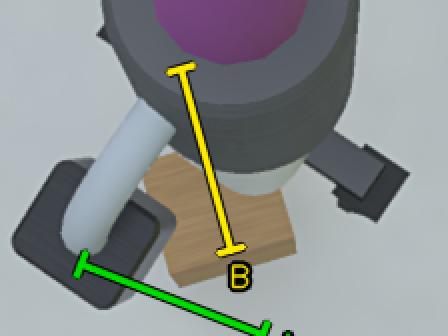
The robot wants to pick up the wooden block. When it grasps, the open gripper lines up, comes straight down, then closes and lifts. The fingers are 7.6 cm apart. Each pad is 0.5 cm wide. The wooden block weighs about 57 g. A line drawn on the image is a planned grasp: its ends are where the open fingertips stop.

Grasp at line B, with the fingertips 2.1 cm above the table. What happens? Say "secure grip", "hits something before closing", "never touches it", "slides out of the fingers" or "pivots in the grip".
hits something before closing
